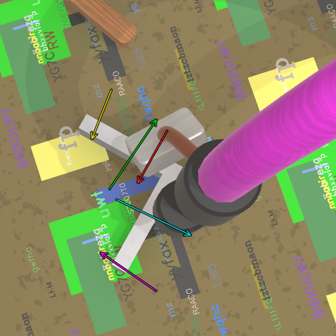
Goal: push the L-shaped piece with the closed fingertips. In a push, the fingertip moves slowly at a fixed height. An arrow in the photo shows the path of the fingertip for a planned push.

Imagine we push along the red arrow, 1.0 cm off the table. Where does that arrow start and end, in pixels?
From (167, 130) to (137, 182)

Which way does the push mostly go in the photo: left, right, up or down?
down

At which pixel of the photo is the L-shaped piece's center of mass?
(136, 185)

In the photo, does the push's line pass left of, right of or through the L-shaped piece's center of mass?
Through it

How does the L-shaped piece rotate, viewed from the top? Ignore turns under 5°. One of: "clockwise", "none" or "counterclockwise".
none
